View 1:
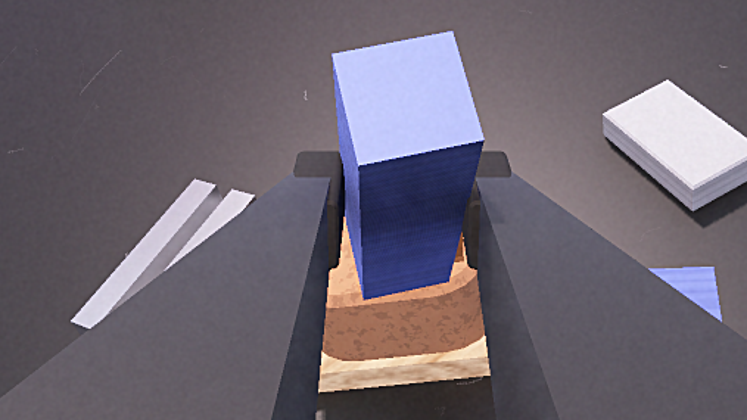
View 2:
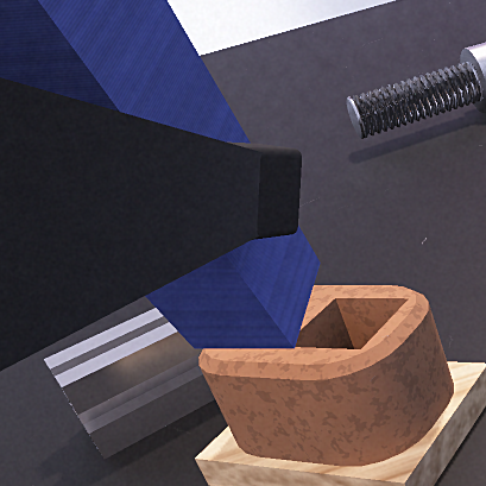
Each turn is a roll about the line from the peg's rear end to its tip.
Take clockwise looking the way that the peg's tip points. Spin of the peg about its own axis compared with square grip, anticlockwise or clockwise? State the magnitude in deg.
13° anticlockwise

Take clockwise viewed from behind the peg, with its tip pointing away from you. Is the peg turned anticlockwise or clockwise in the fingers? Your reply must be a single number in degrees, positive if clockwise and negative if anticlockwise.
-13

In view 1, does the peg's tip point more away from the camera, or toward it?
Away

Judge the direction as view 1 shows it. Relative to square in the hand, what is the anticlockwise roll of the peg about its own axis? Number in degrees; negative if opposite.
13

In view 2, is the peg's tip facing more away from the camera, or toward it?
Away
